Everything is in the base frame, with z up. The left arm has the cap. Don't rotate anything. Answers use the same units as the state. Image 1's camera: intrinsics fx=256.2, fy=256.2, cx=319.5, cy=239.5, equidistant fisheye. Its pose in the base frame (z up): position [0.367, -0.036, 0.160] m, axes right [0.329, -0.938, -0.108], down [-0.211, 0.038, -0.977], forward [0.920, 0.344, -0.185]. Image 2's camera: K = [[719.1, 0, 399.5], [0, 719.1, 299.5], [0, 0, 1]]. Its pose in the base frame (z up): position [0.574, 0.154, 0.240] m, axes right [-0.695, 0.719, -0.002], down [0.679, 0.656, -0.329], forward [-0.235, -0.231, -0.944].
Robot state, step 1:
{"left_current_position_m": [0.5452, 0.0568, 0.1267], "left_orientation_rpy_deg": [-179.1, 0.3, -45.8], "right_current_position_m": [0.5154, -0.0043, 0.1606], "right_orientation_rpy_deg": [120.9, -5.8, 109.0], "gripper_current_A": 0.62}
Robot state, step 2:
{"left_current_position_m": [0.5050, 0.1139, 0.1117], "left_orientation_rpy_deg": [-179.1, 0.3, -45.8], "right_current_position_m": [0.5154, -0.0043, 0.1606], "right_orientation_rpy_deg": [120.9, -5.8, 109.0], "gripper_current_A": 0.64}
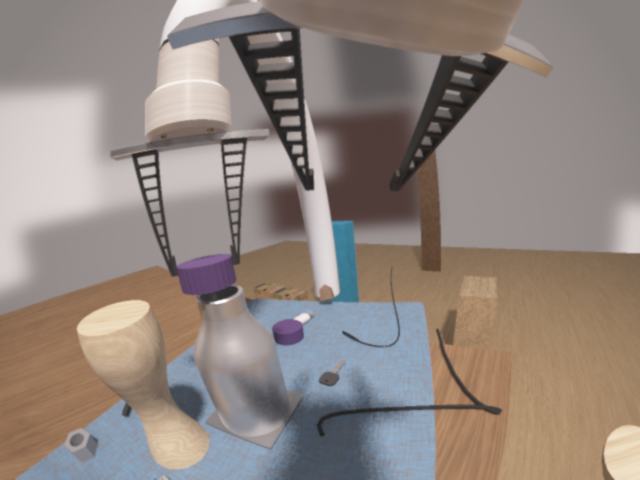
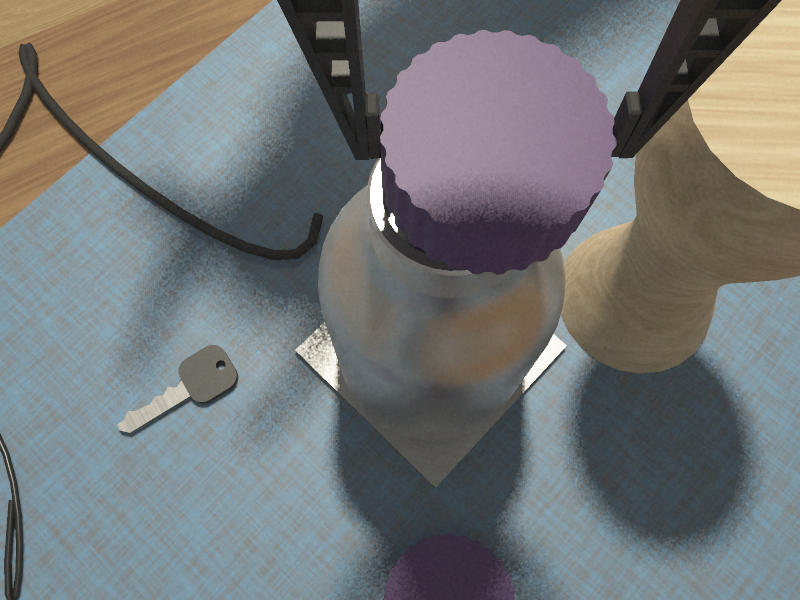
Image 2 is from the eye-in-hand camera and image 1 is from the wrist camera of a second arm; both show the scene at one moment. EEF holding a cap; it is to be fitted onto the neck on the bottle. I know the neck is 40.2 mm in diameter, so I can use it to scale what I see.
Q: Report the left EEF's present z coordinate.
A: 0.1117
